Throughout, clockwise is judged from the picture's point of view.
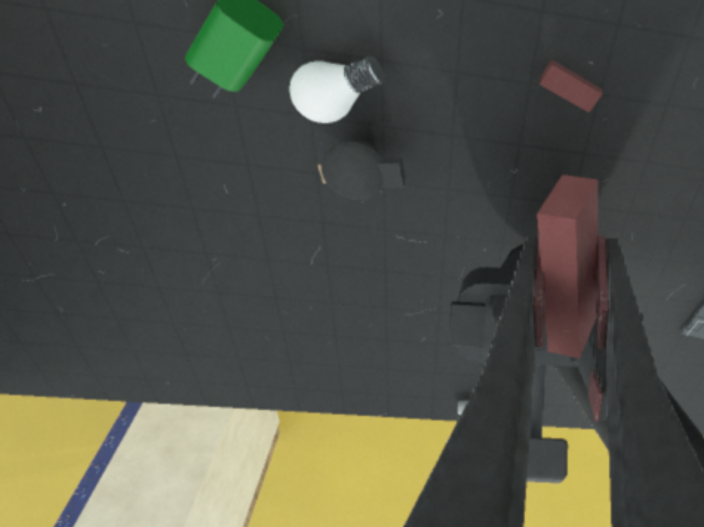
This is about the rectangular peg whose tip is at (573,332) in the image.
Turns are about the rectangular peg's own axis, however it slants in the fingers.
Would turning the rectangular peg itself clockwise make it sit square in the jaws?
No
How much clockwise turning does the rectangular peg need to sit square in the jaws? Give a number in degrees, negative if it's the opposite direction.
-17
